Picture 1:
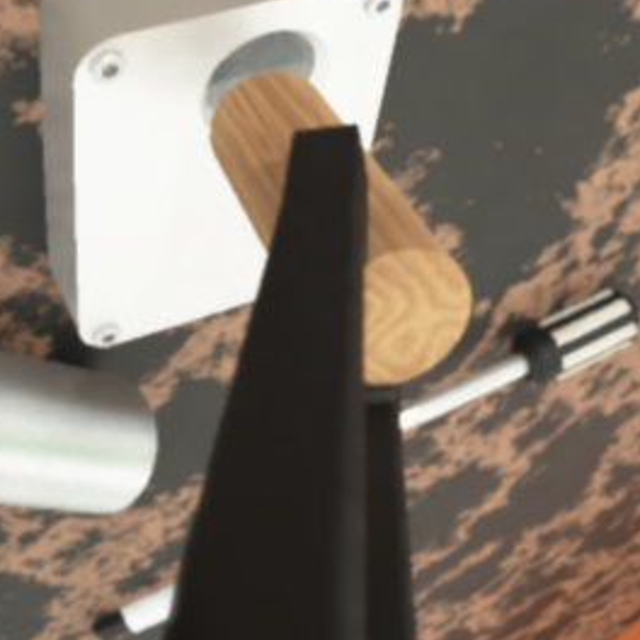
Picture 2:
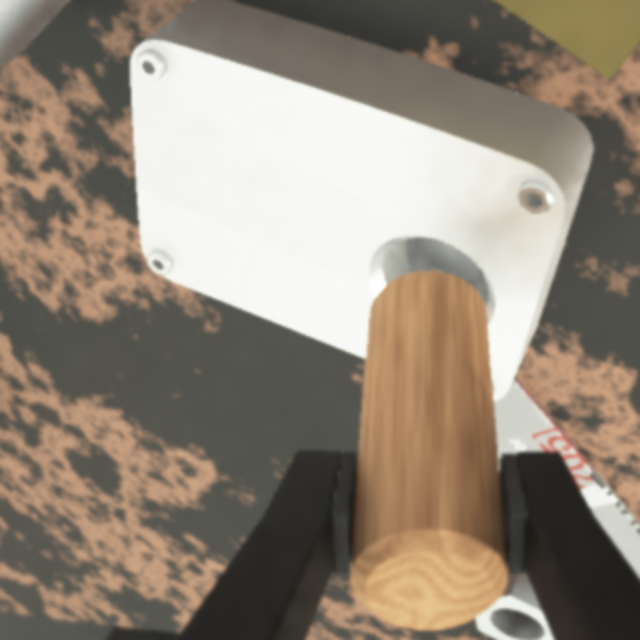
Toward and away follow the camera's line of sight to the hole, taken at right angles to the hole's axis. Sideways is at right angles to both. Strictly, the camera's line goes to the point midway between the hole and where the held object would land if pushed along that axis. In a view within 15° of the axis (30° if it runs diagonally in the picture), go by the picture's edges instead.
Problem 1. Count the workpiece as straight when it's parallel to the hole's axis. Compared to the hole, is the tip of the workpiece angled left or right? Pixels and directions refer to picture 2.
Left.
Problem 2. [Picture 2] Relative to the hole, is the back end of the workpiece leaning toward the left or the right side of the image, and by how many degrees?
Toward the right side, 17 degrees
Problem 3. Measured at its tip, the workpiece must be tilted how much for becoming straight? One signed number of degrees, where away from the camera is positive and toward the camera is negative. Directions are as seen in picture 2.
-15°
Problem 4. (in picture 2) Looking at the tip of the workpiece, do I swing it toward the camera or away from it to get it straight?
Toward
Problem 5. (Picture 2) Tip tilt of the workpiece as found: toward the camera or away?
As found, the tip is tilted 15° away from the camera.
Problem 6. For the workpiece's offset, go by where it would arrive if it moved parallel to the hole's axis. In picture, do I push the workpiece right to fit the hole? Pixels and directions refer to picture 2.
No
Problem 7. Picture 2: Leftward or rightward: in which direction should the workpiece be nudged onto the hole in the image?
Leftward
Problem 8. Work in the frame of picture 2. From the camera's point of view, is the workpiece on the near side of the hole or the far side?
The near side.
